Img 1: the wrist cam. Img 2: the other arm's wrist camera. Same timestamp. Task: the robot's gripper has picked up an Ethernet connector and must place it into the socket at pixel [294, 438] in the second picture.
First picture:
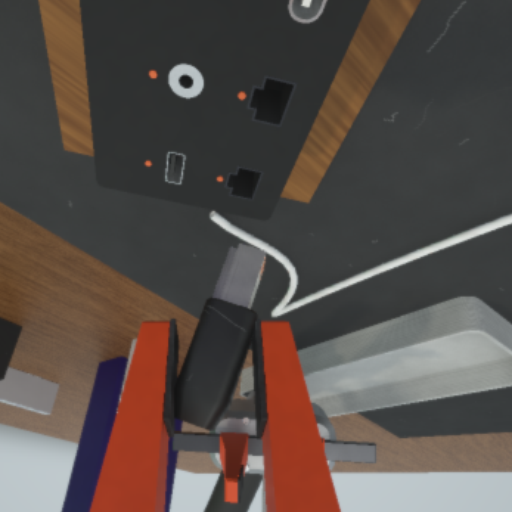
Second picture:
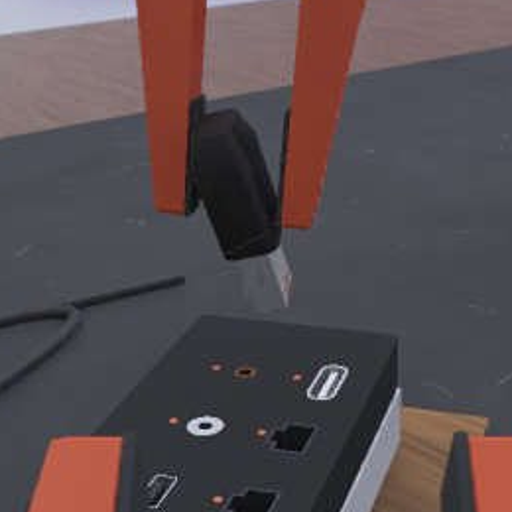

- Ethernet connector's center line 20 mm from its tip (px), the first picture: (226, 331)
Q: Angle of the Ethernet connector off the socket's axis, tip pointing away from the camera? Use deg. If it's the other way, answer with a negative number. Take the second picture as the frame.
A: 11
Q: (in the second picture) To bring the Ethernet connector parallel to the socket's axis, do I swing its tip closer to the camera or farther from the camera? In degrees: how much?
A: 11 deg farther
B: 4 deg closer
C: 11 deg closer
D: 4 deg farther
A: C
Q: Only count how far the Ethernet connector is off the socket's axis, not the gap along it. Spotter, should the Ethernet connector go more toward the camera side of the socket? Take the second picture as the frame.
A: No
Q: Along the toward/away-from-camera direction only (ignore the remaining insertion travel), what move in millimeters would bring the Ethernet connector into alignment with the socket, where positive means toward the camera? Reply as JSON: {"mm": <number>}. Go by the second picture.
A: {"mm": -10.7}
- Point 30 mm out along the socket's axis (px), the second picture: (291, 328)
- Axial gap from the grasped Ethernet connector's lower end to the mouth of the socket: 43.2 mm
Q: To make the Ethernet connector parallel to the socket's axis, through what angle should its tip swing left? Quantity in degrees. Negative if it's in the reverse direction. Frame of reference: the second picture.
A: 15
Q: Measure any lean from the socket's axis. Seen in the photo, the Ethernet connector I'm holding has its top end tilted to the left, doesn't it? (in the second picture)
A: Yes
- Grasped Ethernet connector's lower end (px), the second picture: (275, 295)
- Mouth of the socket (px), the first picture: (273, 102)
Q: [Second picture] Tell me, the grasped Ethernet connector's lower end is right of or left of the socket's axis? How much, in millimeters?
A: 3.4 mm left
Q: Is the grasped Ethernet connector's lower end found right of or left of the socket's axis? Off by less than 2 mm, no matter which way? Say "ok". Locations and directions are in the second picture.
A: Left
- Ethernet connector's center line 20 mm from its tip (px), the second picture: (247, 219)
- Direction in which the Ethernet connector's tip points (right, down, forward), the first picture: [0.33, -0.91, 0.25]
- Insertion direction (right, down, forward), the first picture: [0.11, -0.88, 0.47]
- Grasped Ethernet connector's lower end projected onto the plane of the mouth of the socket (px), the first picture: (262, 136)
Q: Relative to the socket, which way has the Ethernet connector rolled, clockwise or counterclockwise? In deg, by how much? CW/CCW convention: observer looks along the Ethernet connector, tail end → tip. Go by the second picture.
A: 11 deg counterclockwise
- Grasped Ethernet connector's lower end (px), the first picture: (252, 256)
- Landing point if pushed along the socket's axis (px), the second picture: (281, 461)
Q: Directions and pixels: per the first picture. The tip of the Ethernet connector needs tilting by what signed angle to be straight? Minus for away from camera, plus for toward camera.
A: -12°
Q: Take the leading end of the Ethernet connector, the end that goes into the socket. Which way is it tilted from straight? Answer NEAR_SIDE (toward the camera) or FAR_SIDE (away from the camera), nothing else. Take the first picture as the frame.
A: NEAR_SIDE
